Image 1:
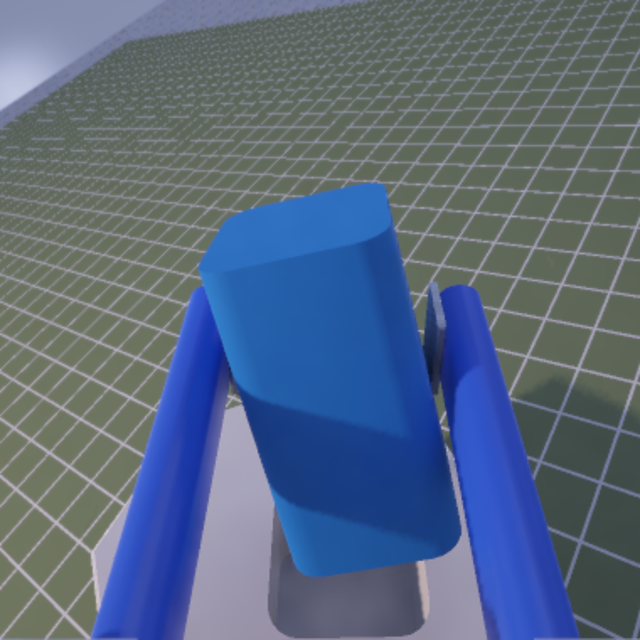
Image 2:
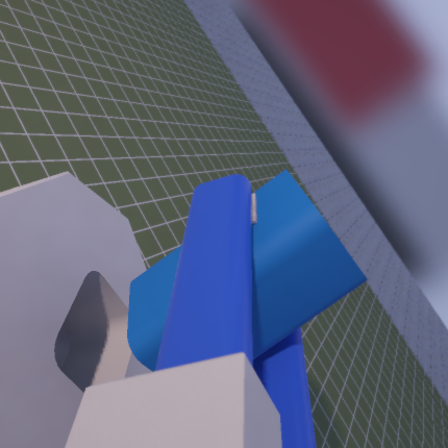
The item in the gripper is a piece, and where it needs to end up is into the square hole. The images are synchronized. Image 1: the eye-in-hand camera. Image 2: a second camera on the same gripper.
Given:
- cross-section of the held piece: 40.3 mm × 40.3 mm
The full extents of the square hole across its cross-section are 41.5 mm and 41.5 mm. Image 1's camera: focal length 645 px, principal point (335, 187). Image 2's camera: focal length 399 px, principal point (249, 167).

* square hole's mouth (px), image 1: (347, 552)
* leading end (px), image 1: (374, 500)
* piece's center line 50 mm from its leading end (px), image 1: (327, 327)
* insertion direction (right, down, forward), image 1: [0.00, 0.84, 0.53]
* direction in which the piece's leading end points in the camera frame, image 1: [0.24, 0.93, 0.26]
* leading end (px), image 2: (164, 336)
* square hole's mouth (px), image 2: (101, 337)
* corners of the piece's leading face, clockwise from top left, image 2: (130, 273), (191, 324), (201, 407), (125, 352)
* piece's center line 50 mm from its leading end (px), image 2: (268, 262)
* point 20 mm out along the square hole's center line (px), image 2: (147, 327)
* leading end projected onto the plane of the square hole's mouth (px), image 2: (110, 347)
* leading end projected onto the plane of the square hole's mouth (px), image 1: (372, 551)
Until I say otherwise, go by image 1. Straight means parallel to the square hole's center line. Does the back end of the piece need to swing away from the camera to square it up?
No
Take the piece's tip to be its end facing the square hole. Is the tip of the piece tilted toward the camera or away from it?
toward
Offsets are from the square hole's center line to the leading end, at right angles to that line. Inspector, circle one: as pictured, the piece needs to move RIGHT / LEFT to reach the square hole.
Left
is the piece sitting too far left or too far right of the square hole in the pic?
too far right
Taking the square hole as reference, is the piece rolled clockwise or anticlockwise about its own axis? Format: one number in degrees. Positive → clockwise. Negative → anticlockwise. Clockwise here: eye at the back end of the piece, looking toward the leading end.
1
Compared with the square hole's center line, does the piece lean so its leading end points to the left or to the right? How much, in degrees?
right, 15°
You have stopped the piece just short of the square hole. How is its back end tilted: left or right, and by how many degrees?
Left, 15°
